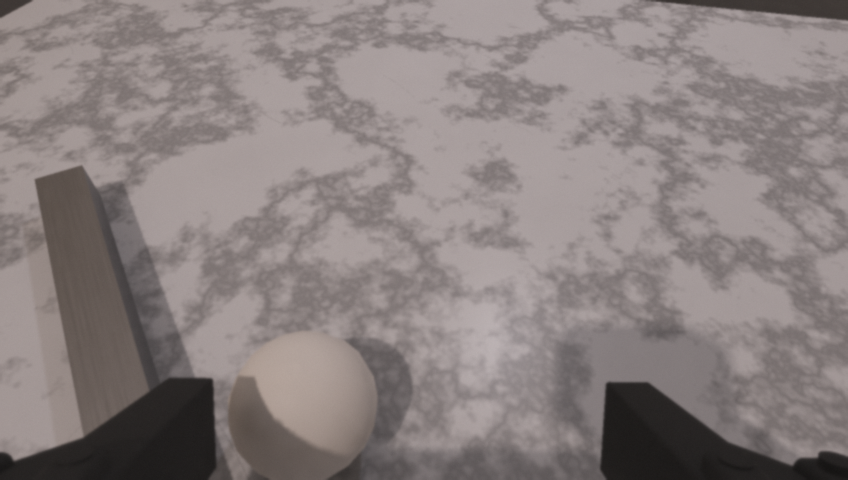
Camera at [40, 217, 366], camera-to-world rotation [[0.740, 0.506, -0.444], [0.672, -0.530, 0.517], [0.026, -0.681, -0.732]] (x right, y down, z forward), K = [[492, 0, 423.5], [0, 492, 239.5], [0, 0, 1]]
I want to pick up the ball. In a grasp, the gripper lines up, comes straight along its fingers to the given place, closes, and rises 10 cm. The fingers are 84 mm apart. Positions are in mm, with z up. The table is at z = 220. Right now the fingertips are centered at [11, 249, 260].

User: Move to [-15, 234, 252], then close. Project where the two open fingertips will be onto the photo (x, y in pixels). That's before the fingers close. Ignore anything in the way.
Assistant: [107, 411] and [464, 414]

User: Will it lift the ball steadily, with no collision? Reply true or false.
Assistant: false
